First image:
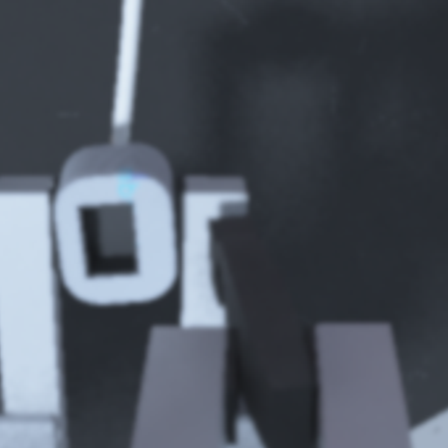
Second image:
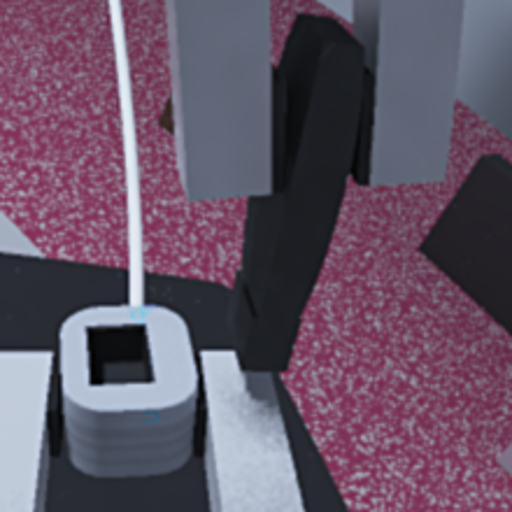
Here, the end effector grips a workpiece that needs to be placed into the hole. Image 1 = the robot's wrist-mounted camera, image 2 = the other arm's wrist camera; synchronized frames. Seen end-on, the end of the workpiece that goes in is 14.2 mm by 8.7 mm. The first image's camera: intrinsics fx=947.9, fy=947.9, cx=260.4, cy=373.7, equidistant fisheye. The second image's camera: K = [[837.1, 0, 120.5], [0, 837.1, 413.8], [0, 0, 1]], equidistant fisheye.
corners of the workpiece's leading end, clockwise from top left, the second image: [226, 323], [269, 325], [285, 372], [239, 371]
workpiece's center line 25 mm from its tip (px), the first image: [251, 309]
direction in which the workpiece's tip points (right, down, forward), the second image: [-0.10, 0.73, 0.68]
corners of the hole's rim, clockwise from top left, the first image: [79, 207], [131, 203], [137, 273], [87, 276]
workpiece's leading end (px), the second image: [255, 347]
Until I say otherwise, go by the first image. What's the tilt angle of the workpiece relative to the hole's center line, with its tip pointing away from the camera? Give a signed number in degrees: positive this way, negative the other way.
0
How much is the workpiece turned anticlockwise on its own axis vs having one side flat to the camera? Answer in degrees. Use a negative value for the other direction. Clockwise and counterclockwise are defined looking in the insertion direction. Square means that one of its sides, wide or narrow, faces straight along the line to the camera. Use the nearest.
-15
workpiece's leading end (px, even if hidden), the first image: [229, 245]
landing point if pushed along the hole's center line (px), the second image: [254, 354]
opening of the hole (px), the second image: [119, 353]
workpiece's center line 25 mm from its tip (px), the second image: [284, 227]
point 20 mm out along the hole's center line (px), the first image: [104, 291]
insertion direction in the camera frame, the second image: [0.00, 0.72, 0.69]
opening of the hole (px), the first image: [109, 241]
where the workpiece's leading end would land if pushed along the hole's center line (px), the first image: [228, 242]
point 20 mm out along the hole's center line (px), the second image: [118, 258]
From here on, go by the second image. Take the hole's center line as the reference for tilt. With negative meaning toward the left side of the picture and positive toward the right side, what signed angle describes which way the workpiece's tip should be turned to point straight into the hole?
+6°
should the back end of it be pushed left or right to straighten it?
left
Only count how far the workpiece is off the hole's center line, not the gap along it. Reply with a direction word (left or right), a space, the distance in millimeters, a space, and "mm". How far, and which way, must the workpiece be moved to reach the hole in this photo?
left 24.1 mm
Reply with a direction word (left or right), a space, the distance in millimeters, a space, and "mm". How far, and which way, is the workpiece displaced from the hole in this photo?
right 24.1 mm
